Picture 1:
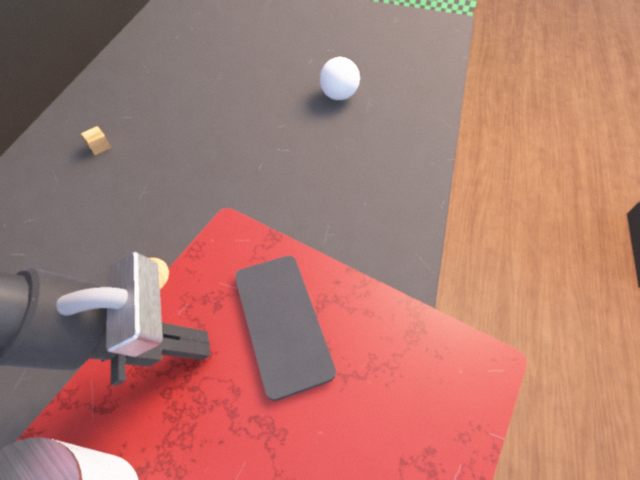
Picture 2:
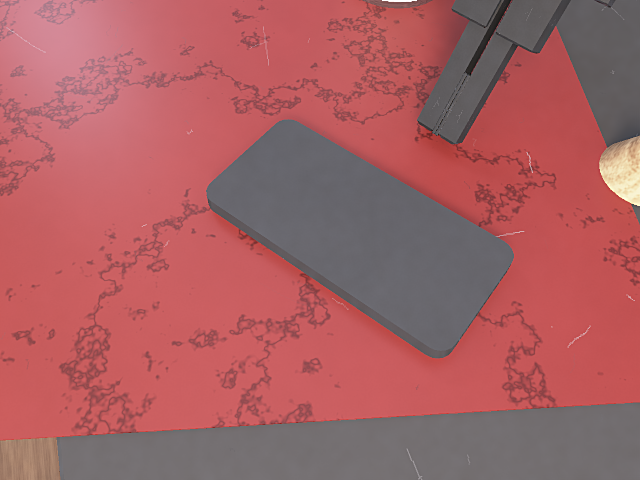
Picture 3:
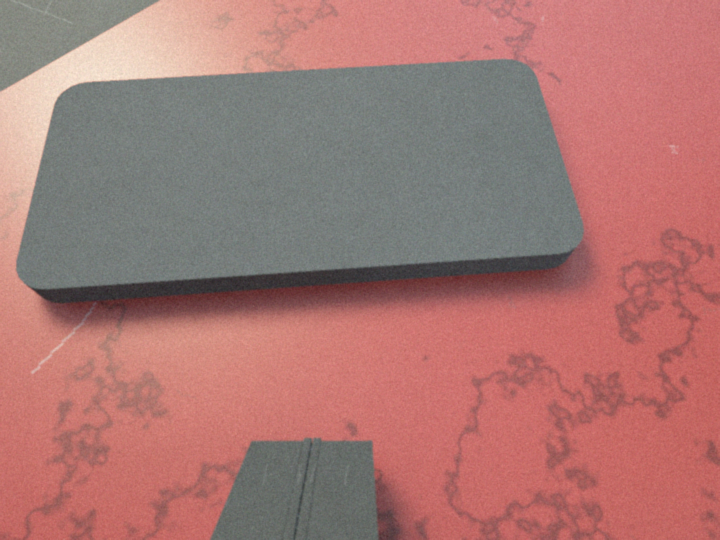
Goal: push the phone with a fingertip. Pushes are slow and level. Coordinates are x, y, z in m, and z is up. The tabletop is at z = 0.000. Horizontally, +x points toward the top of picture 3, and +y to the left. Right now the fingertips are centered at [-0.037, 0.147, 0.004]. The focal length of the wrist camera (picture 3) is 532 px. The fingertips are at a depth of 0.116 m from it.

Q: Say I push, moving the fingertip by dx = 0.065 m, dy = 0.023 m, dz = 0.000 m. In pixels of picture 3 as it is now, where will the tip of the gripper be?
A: [238, 208]

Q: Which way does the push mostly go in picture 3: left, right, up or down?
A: up

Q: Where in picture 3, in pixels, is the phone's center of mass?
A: [303, 169]

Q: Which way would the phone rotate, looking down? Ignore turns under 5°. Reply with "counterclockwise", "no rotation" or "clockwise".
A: clockwise
